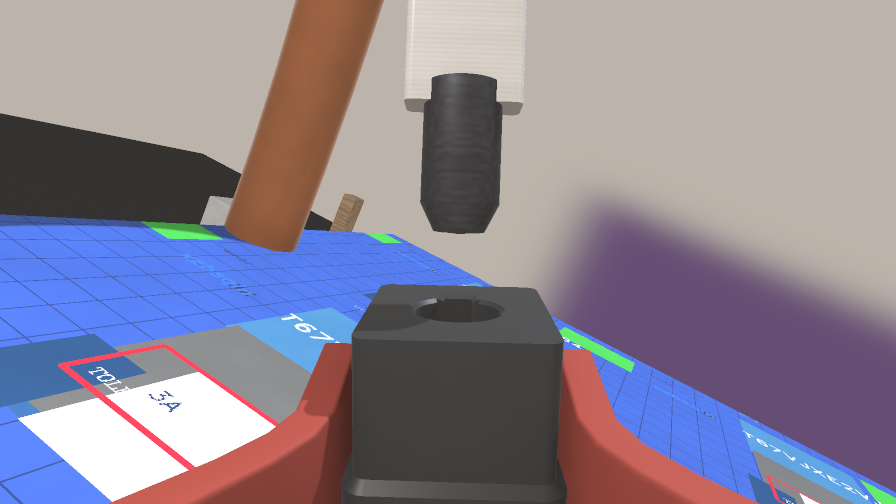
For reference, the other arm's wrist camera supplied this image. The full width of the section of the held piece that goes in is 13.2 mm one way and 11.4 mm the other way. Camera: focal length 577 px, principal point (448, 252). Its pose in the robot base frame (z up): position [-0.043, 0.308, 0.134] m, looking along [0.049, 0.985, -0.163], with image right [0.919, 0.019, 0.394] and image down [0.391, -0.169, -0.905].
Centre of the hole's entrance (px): (457, 308)
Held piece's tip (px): (458, 231)
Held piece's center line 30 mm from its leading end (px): (466, 25)
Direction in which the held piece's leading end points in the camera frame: [-0.04, 1.00, -0.04]
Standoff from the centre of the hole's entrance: 12.0 mm
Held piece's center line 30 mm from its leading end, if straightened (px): (463, 10)
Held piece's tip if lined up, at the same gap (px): (459, 229)
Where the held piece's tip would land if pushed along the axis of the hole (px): (456, 312)
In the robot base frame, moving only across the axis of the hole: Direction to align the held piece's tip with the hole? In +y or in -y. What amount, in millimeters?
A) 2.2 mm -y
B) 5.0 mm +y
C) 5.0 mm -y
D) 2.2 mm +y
D
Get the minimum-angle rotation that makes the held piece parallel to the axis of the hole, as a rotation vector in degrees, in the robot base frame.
[11, -1, 4]
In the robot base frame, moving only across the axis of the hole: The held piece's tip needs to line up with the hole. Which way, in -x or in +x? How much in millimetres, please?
+x, 0.1 mm
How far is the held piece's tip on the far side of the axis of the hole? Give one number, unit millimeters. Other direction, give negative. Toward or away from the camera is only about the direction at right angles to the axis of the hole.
-2.2
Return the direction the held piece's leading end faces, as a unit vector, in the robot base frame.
[0.36, -0.20, -0.91]
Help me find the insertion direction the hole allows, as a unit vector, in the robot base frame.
[0.38, 0.00, -0.93]
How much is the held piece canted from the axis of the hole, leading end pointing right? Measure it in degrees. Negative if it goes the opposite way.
-1
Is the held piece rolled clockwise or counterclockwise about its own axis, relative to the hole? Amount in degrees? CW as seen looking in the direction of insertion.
0°
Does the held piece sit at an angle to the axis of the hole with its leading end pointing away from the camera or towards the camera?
Towards
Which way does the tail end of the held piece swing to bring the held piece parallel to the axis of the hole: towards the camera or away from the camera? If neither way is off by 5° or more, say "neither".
Towards
